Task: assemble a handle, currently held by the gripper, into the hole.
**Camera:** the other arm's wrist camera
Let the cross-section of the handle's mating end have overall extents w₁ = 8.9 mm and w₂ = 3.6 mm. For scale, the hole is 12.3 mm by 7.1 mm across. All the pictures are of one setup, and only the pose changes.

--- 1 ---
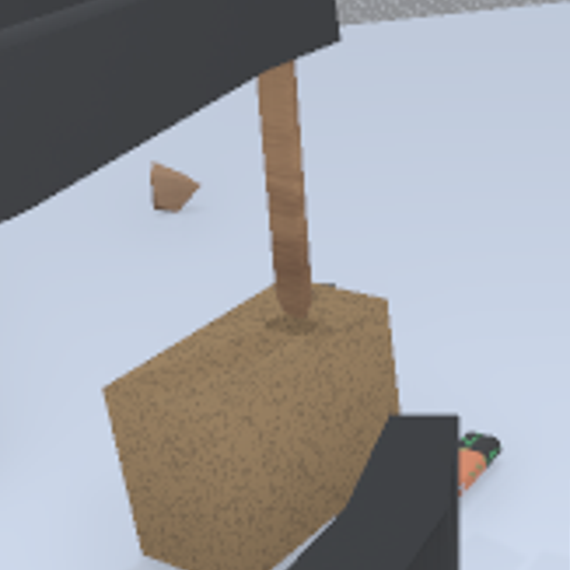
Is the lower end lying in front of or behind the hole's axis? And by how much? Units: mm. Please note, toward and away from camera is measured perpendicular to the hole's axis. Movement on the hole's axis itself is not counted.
behind, 4 mm
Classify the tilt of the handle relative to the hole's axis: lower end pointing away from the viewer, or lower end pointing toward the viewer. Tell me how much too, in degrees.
away, 3 deg
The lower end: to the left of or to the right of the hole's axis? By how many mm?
right, 1 mm

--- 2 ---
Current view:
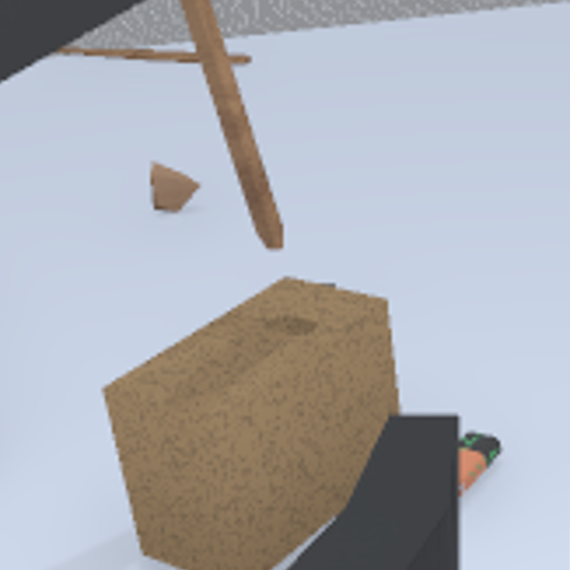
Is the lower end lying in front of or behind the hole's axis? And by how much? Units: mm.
behind, 2 mm
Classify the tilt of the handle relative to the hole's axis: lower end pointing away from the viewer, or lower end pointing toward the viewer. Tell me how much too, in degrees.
toward, 9 deg
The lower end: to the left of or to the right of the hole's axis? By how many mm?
left, 1 mm

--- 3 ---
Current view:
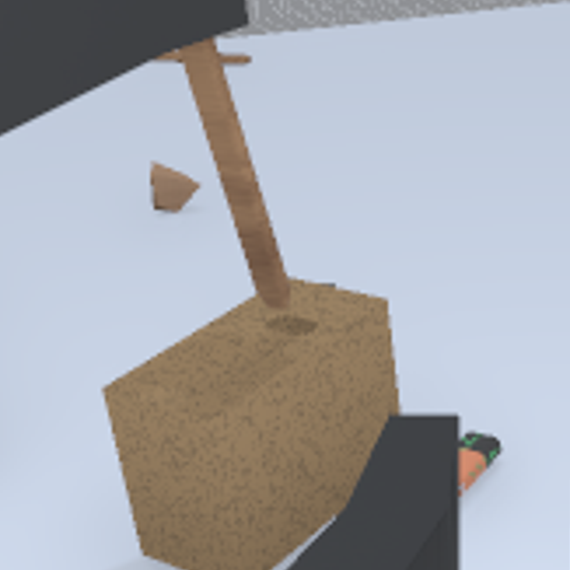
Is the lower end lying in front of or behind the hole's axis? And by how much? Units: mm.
in front, 4 mm
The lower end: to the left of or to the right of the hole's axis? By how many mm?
left, 2 mm

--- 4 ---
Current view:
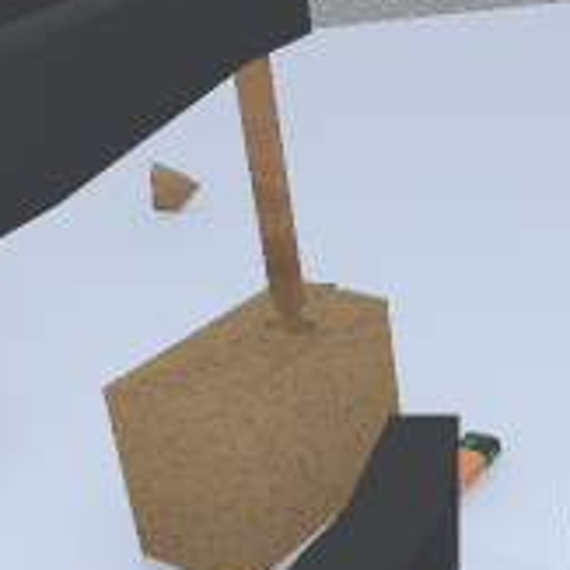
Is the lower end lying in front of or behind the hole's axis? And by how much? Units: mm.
0 mm
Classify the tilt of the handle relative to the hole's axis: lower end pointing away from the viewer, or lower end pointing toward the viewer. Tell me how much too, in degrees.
0 deg
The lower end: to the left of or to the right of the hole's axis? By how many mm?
0 mm

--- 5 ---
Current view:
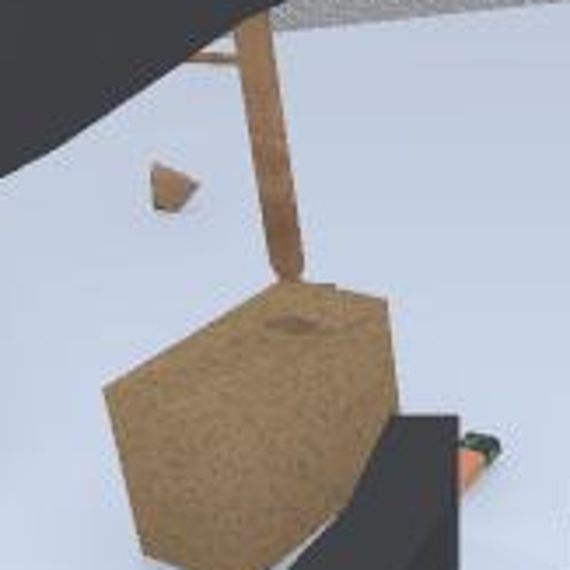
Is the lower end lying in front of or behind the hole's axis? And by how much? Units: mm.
behind, 1 mm
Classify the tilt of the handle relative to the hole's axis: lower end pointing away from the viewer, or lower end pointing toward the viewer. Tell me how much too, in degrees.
0 deg
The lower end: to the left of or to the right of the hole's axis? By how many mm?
right, 1 mm

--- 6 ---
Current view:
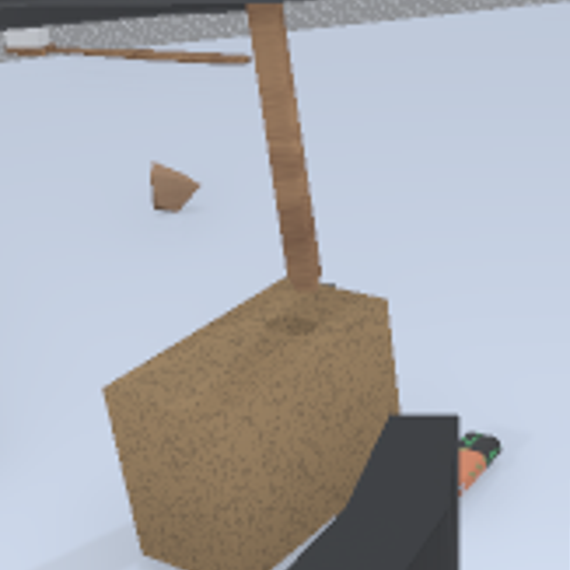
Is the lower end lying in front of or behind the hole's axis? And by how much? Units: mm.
behind, 4 mm
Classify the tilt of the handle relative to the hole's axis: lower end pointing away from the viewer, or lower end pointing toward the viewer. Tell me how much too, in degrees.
toward, 17 deg
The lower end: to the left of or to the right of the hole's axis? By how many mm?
right, 4 mm

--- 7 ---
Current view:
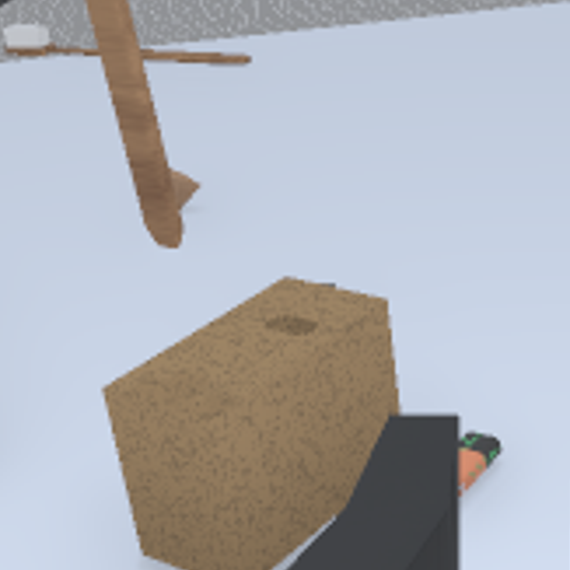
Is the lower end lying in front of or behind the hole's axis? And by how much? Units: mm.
in front, 12 mm
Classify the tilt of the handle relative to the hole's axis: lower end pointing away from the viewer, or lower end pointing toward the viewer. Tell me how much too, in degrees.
away, 2 deg
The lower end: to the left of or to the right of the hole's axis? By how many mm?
left, 22 mm

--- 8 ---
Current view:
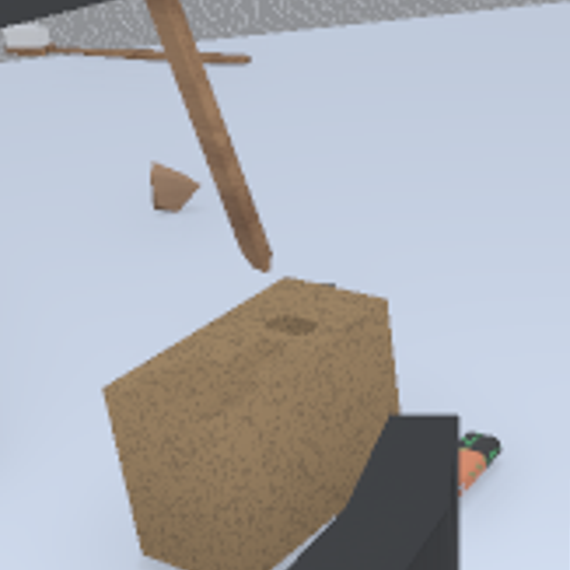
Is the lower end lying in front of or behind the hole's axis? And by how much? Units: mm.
in front, 6 mm
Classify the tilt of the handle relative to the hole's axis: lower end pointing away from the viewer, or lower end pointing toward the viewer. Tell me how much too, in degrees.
away, 5 deg
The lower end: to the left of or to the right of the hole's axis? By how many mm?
left, 4 mm
